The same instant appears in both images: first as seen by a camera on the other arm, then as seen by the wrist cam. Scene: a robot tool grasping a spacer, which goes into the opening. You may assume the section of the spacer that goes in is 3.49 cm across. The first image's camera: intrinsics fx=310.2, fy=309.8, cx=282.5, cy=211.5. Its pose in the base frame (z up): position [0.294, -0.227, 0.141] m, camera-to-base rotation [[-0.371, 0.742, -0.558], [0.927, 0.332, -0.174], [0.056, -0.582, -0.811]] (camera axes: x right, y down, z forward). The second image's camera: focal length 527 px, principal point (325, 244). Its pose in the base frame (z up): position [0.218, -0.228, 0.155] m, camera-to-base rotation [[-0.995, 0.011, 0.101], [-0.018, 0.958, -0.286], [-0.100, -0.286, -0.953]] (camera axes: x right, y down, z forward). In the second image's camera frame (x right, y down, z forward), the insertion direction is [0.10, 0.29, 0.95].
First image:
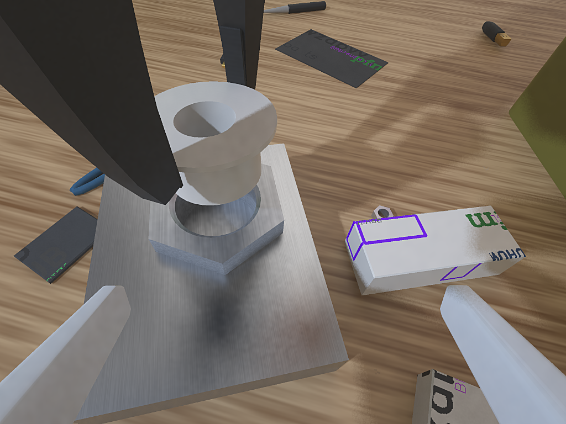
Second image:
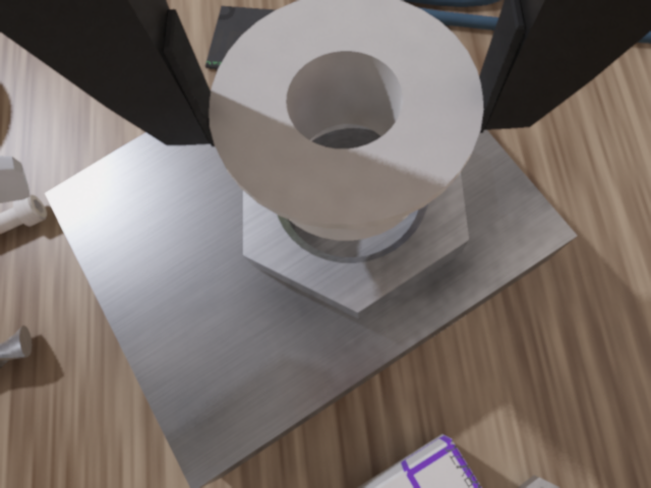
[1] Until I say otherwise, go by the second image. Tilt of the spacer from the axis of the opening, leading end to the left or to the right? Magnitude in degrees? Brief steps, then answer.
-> Leading end at (346, 164)
20 mm back along its center line: (344, 109)
If it were straight, that would be at (339, 115)
The difference has a component of 5.4 px to the right
At about 5.64 px/mm, that's 5.4 / 5.64 = 1.0 mm
Its tail end leans asin(1.0 / 20) = 3° that way, so its leading end points to the left
=> Left, 3 deg

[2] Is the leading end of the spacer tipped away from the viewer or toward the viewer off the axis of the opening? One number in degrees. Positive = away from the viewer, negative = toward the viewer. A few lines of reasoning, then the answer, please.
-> Leading end at (346, 164)
20 mm back along its center line: (344, 109)
If it were straight, that would be at (339, 115)
The difference has a component of 5.6 px away from the viewer
At about 4.97 px/mm, that's 5.6 / 4.97 = 1.1 mm
Its tail end leans asin(1.1 / 20) = 3° that way, so its leading end points toward the viewer
=> -3

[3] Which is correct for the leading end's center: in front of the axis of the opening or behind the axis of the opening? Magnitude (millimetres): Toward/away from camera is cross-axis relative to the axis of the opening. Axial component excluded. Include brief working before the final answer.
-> The second image: leading end at (346, 164), opening at (350, 187)
The first image: leading end at (216, 170), opening at (215, 198)
Let g be the gap along the axis, d the offset away from the second image's camera, and s the offset to the right in the second image
s ≈ -0.1 mm
In the second image it looks 4.9 mm out along the axis: 0.39 g + 0.92 d = 4.9
In the first image it looks 10.6 mm out along the axis: 0.63 g + 0.39 d + 0.68 s = 10.6
Solving: g = 18.5 mm, d = -2.5 mm
=> In front, 2.5 mm

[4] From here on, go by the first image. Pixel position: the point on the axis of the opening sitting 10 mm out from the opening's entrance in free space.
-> (212, 183)

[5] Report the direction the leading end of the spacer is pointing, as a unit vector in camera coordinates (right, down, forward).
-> [-0.01, 0.63, 0.78]

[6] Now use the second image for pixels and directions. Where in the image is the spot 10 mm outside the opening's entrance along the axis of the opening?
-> (348, 170)

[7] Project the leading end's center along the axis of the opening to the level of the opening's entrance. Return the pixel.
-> (351, 196)

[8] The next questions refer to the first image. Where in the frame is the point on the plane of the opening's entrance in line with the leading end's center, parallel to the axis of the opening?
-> (221, 200)

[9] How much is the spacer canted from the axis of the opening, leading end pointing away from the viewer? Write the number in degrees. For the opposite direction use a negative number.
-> -4

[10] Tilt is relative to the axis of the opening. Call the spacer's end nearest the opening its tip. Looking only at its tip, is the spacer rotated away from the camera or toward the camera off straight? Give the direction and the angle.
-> Toward the camera, 4°
